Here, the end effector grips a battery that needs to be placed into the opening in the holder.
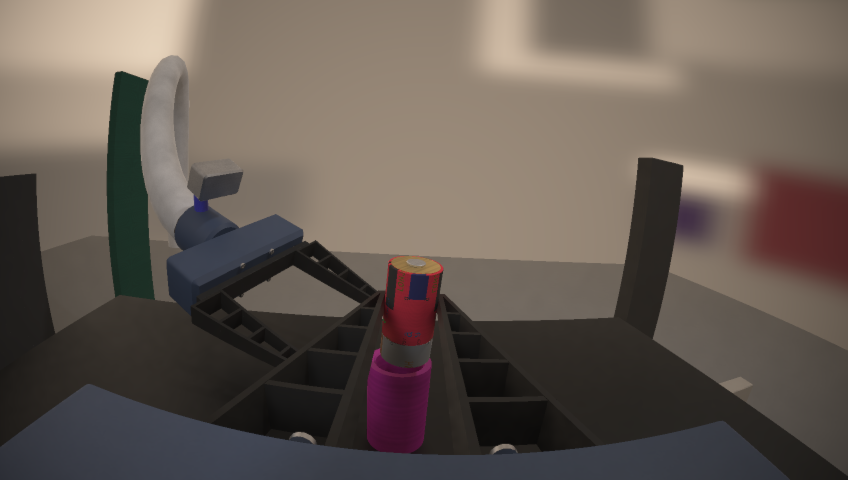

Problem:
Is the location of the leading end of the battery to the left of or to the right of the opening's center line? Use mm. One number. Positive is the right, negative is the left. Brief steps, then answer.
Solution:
Tip at (404, 353), opening at (399, 360)
Gap along the axis ≈ 9.7 mm
Pushed straight in, it lands at (403, 369)
Its miss has a component of 4.6 px to the right
Scale that way ≈ 1.85 px/mm
Offset = 4.6 / 1.85 = 2.5 mm
Answer: 2.5

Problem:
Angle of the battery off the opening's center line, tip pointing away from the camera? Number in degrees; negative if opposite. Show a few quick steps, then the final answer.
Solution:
If it were straight, the battery would be seen about 62° from end-on
It's seen about 57° from end-on
Its back end leans 62 - 57 = 5° nearer to the camera, so its tip points further from the camera
Answer: 5

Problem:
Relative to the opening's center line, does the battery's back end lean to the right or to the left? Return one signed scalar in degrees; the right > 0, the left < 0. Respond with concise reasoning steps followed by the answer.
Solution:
Tip at (404, 353)
50 mm back along its center line: (416, 264)
If it were straight, that would be at (411, 261)
The difference has a component of 4.6 px to the right
At about 2.11 px/mm, that's 4.6 / 2.11 = 2.2 mm
Its back end leans asin(2.2 / 50) = 3° that way, so its tip points to the left
Answer: 3

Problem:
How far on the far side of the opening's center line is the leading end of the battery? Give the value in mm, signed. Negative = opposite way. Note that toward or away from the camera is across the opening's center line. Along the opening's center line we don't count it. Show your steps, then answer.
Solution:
Tip at (404, 353), opening at (399, 360)
Gap along the axis ≈ 9.7 mm
Pushed straight in, it lands at (403, 369)
Its miss has a component of 8.8 px nearer to the camera
Scale that way ≈ 0.9 px/mm
Offset = 8.8 / 0.9 = 9.8 mm
Answer: -9.8

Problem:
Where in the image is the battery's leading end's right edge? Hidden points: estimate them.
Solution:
(429, 356)

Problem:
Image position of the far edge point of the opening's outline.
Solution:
(400, 349)

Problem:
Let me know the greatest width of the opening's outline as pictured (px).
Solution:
48 px

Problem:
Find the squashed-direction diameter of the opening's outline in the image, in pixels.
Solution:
23 px

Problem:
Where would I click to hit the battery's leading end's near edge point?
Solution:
(404, 368)

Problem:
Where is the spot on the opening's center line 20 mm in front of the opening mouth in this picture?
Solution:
(401, 328)

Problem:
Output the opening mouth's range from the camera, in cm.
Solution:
21.0 cm

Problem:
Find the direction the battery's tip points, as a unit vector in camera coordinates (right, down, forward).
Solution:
[-0.12, 0.96, 0.27]

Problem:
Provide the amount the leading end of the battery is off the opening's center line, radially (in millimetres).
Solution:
10.0 mm

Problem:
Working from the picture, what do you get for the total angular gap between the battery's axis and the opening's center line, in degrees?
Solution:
6°
